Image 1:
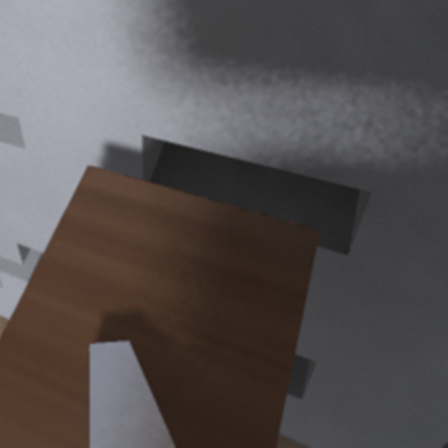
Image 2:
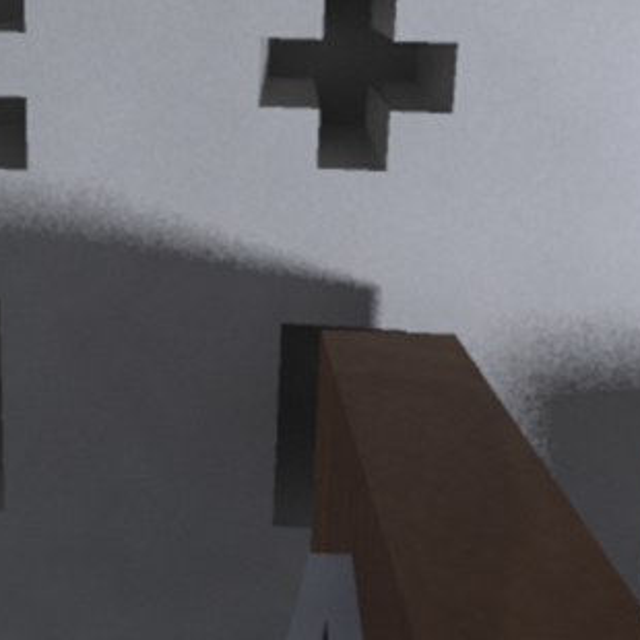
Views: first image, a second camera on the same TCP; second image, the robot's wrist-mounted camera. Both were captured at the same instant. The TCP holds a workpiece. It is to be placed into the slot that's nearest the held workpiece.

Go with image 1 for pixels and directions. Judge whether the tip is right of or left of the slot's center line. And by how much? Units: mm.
left, 4.7 mm
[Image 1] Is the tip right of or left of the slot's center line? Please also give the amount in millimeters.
left, 4.7 mm
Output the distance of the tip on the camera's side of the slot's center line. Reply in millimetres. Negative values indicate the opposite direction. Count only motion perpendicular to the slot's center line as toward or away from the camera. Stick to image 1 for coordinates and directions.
3.7
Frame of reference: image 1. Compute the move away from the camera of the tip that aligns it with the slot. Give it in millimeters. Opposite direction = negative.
3.7
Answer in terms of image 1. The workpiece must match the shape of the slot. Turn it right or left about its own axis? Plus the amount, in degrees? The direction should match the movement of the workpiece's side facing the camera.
0 degrees
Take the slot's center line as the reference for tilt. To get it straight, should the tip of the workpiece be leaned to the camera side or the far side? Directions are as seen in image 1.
Lean it 5° to the camera side.
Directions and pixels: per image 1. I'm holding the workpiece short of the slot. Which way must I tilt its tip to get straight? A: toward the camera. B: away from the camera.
A
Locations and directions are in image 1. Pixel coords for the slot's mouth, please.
(243, 194)
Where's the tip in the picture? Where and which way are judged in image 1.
(193, 226)
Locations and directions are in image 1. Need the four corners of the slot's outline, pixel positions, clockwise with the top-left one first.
(141, 134), (371, 192), (348, 255), (143, 195)
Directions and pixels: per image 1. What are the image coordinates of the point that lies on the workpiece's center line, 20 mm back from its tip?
(146, 360)
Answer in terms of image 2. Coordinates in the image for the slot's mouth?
(337, 431)
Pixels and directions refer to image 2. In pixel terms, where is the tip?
(379, 442)
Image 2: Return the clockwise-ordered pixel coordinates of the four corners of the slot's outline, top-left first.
(280, 322), (406, 330), (392, 535), (272, 525)
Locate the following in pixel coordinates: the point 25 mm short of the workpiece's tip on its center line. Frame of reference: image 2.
(432, 590)
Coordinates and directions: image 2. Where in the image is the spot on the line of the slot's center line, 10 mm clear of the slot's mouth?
(341, 474)
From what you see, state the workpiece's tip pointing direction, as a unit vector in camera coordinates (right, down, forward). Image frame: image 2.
[0.01, -0.18, 0.98]
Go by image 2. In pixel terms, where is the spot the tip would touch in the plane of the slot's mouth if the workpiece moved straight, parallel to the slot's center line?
(372, 401)
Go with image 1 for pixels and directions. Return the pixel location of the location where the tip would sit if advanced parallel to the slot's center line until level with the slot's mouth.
(212, 168)
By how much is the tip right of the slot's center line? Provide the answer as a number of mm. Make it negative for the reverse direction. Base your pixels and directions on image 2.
4.8
